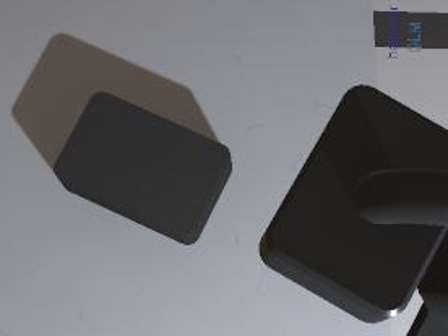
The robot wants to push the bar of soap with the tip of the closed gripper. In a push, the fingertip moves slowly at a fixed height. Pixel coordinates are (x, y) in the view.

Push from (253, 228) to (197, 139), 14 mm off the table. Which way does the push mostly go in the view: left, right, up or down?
up

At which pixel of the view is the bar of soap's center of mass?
(144, 168)

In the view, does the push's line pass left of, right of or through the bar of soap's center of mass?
Right of it

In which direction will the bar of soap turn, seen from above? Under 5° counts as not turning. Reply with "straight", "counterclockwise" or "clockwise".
counterclockwise
